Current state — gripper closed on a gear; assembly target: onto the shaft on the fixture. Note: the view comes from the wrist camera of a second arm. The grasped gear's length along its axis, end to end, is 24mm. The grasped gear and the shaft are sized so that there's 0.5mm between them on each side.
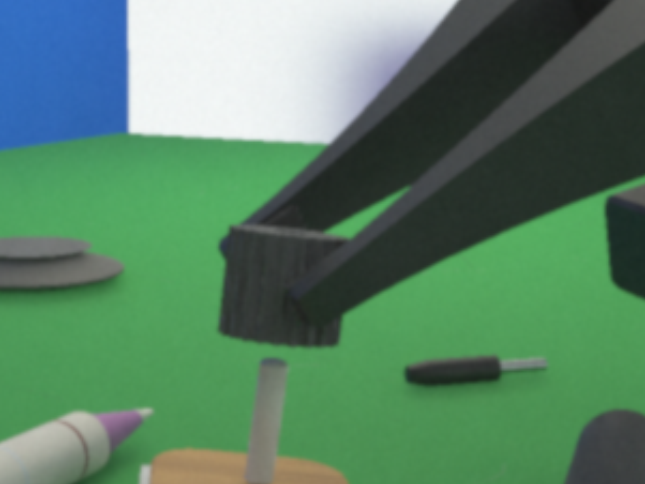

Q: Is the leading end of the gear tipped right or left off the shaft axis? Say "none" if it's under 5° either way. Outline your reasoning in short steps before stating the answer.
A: Leading end at [278, 337]
20 mm back along its center line: [288, 248]
If it were straight, that would be at [290, 249]
The difference has a component of 2.0 px left
At about 4.51 px/mm, that's 2.0 / 4.51 = 0.4 mm
Its tail end leans asin(0.4 / 20) = 1° that way, so its leading end points right
=> none

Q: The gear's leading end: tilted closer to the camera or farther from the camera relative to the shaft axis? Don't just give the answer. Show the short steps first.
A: If it were straight, the gear would be seen about 77° from end-on
It's seen about 82° from end-on
Its tail end leans 82 - 77 = 5° farther from the camera, so its leading end points closer to the camera
=> closer

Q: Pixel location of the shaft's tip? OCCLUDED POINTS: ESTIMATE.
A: [274, 360]

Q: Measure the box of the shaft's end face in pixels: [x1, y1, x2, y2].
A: [263, 357, 285, 363]

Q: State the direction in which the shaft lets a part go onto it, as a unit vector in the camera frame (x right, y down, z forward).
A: [-0.14, 0.98, 0.13]

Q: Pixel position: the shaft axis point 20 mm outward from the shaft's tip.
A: [286, 273]

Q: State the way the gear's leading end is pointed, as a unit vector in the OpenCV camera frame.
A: [-0.11, 0.99, 0.05]

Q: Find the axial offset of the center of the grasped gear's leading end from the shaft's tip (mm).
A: 5.4 mm

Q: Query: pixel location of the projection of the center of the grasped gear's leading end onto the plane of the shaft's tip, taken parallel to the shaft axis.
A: [275, 360]

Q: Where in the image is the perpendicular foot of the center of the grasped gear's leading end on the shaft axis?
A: [277, 337]
